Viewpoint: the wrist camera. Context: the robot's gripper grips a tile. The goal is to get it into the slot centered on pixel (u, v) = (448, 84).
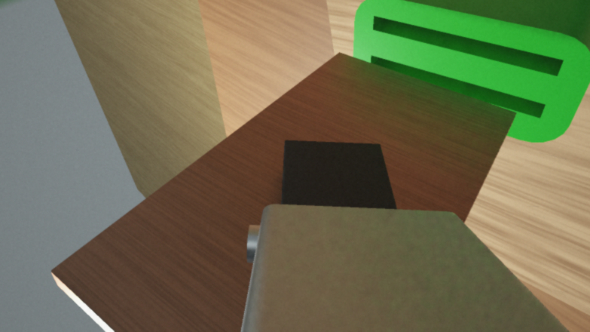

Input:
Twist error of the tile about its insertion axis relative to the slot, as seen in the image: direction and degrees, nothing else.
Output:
clockwise 2°

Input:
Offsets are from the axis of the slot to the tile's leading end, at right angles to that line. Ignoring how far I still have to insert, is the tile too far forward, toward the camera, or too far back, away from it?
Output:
It's too far forward.

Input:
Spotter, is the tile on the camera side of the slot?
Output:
Yes

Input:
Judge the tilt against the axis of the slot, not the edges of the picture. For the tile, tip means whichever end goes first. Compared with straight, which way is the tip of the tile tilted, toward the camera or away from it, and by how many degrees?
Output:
Away from the camera, 5°

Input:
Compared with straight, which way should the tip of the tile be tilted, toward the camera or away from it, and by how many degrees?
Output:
Toward the camera, 5°

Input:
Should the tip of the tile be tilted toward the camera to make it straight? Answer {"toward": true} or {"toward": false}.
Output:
{"toward": true}

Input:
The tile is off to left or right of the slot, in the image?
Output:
Left

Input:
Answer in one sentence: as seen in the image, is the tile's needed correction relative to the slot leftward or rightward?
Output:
Its needed correction is rightward.
